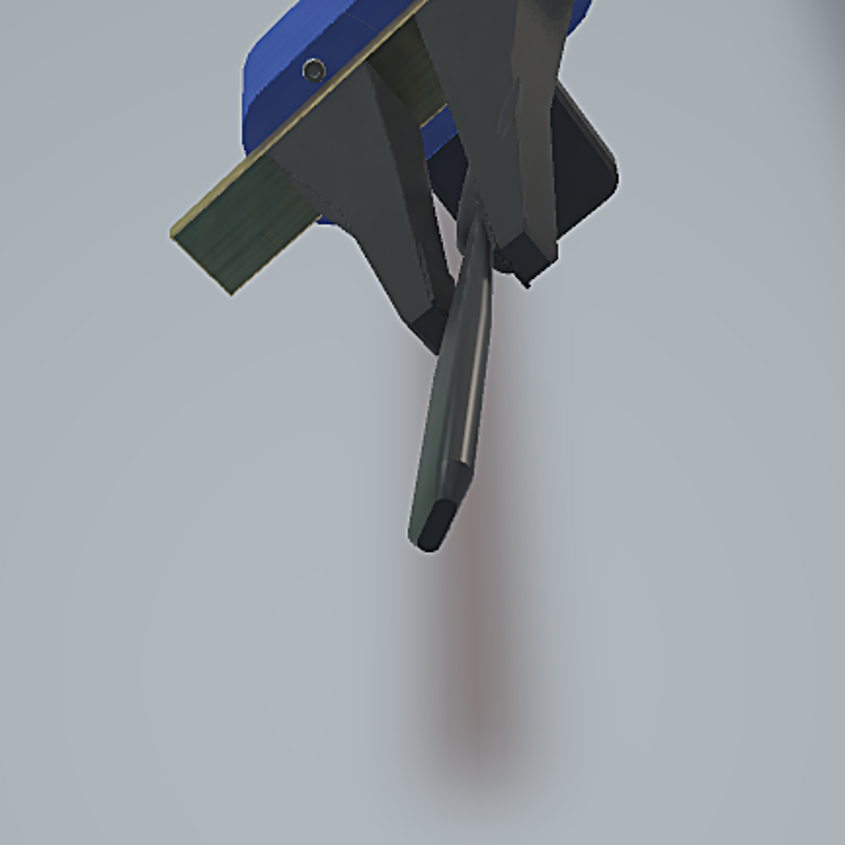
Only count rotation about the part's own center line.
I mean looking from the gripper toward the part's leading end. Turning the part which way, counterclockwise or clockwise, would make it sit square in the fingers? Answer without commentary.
Counterclockwise

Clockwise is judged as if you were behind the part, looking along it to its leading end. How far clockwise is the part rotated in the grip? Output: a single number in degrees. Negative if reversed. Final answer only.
31
